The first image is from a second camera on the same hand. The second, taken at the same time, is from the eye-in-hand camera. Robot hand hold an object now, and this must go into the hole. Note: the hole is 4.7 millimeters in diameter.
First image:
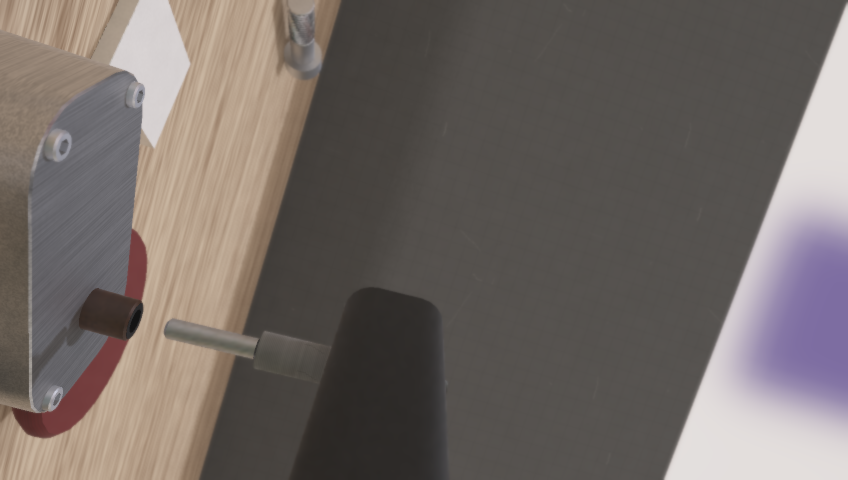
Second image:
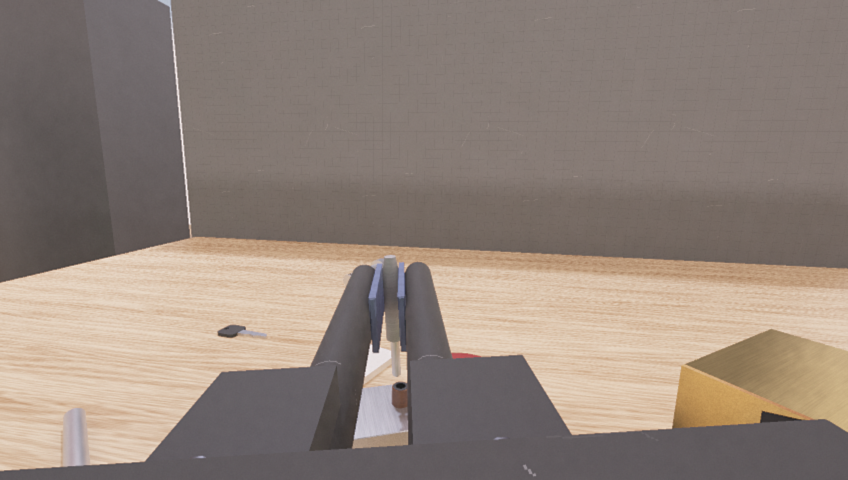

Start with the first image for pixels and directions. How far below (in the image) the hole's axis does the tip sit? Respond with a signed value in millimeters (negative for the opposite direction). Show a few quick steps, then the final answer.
Tip at (166, 327), hole at (134, 320)
Gap along the axis ≈ 6.7 mm
Pushed straight in, it lands at (131, 317)
Its miss has a component of 2.1 px toward the top of the picture
Scale that way ≈ 5.39 px/mm
Offset = 2.1 / 5.39 = 0.4 mm
=> -0.4

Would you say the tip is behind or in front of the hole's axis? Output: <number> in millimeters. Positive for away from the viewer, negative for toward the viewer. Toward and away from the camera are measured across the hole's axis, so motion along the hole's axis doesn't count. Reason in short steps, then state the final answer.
The first image: tip at (166, 327), hole at (134, 320)
The second image: tip at (396, 375), hole at (400, 385)
Let g be the gap along the axis, d the offset away from the first image's camera, and s the offset downward in the first image
s ≈ -0.4 mm
In the first image it looks 5.7 mm out along the axis: 0.96 g + 0.26 d = 5.7
In the second image it looks -1.8 mm across the axis (right is positive): 0.52 d + 0.85 s = -1.8
Solving: g = 6.7 mm, d = -2.8 mm
=> -2.8

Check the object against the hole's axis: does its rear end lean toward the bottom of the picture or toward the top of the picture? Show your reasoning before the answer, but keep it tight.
Tip at (166, 327)
20 mm back along its center line: (269, 352)
If it were straight, that would be at (269, 356)
The difference has a component of 4.1 px toward the top of the picture
At about 5.3 px/mm, that's 4.1 / 5.3 = 0.8 mm
Its rear end leans asin(0.8 / 20) = 2° that way, so its tip points toward the bottom of the picture
=> Up

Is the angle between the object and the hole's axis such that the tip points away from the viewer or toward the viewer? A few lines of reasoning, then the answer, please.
If it were straight, the object would be seen about 77° from end-on
It's seen about 74° from end-on
Its rear end leans 77 - 74 = 3° toward the viewer, so its tip points away from the viewer
=> Away
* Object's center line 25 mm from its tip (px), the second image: (393, 323)
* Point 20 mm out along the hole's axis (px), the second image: (401, 345)
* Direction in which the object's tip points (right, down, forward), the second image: [0.04, 0.98, 0.20]
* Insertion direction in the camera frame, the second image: [-0.02, 0.98, 0.17]
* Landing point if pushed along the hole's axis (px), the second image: (396, 388)

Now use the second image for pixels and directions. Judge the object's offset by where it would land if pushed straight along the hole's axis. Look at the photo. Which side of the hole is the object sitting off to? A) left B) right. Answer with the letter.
A

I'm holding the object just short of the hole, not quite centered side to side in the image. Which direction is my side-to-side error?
Leftward.
